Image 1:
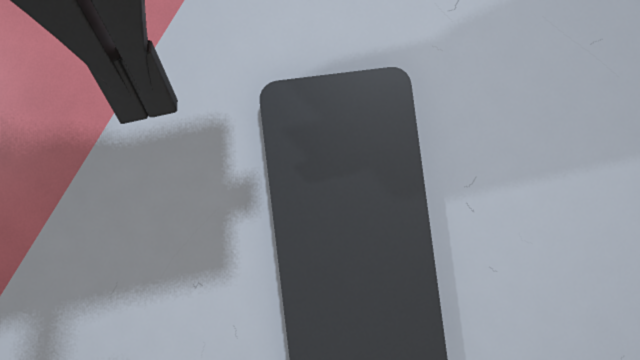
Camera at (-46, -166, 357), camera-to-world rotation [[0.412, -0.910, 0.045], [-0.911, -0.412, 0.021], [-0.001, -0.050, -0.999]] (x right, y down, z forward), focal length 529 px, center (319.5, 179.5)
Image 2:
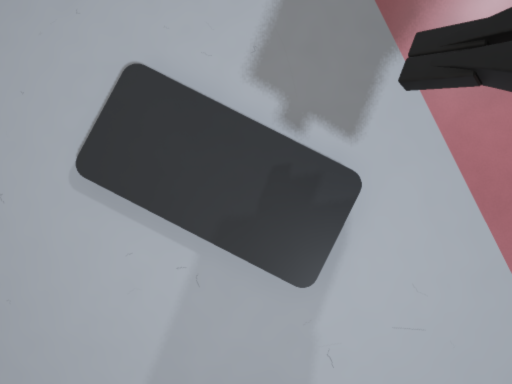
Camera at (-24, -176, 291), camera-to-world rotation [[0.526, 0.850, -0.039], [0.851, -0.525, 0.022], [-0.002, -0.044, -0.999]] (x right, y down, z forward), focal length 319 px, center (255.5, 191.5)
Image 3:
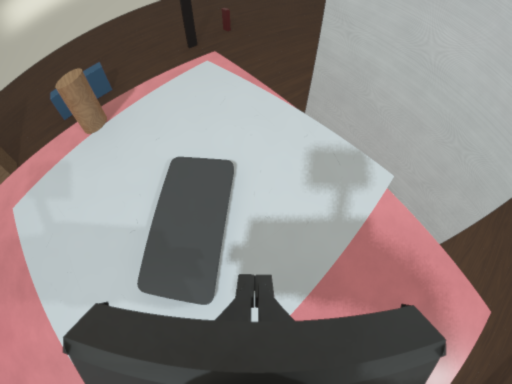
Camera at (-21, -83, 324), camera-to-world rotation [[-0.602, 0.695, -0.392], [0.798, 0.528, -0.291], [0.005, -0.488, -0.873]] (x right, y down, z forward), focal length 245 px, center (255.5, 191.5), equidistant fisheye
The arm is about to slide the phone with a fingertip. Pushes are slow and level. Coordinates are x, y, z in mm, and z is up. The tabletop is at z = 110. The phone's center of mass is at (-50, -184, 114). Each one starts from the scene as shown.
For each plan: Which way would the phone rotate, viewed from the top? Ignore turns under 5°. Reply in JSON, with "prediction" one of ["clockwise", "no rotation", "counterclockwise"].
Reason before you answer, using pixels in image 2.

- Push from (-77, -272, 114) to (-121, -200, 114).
Center of mass: (219, 174)
Path: (59, 215) to (129, 83)
Looking along the push, its line passes 69 mm left of the center of mass.
Pushing on the left turns it clockwise.
Answer: {"prediction": "clockwise"}

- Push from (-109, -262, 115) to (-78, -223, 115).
Center of mass: (219, 174)
Path: (44, 158) to (133, 168)
Looking along the push, its line passes 2 mm right of the center of mass.
That leaves almost no lever to turn it.
Answer: {"prediction": "no rotation"}

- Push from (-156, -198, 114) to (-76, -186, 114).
Center of mass: (219, 174)
Path: (100, 28) to (192, 137)
Looking along the push, its line passes 2 mm left of the center of mass.
That leaves almost no lever to turn it.
Answer: {"prediction": "no rotation"}
